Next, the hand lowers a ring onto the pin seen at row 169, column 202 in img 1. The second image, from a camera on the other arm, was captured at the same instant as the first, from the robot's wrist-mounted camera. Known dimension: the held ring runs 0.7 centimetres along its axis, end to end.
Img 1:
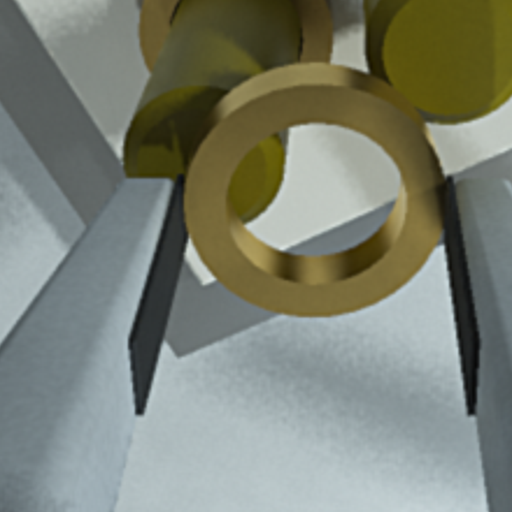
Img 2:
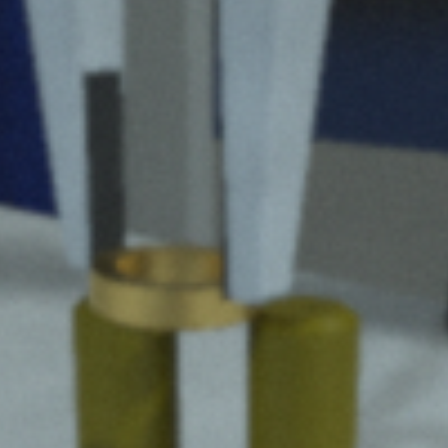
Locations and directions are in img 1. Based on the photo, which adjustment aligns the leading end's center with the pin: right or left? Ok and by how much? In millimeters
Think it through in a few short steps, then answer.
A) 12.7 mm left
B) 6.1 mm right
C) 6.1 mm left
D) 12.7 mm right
Leading end at (314, 180), pin at (202, 169)
Gap along the axis ≈ 1.0 mm
Pushed straight on, it lands at (314, 176)
Its miss has a component of 112.3 px right
Scale that way ≈ 8.86 px/mm
Offset = 112.3 / 8.86 = 12.7 mm
=> A

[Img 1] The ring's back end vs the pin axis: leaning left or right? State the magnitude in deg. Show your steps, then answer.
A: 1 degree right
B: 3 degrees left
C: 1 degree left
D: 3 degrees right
Leading end at (314, 180)
10 mm back along its center line: (317, 222)
If it were straight, that would be at (311, 221)
The difference has a component of 6.0 px right
At about 9.47 px/mm, that's 6.0 / 9.47 = 0.6 mm
Its back end leans asin(0.6 / 10) = 3° that way, so its leading end points left
=> D
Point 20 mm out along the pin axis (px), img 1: (179, 254)
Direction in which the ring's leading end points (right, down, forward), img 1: [-0.07, -0.49, 0.87]
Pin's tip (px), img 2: (124, 297)
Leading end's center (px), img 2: (175, 304)
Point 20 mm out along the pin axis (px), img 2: (122, 181)
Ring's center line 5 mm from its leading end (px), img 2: (176, 274)
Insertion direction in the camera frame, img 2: [0.02, 0.96, 0.27]
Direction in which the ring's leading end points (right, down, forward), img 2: [-0.02, 0.95, 0.32]
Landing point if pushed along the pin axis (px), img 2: (175, 310)

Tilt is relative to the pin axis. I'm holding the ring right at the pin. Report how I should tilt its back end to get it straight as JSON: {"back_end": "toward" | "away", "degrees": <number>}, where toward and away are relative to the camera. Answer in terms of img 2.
{"back_end": "away", "degrees": 3}

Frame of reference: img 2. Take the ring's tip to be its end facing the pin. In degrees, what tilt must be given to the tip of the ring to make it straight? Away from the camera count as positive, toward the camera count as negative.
-3°
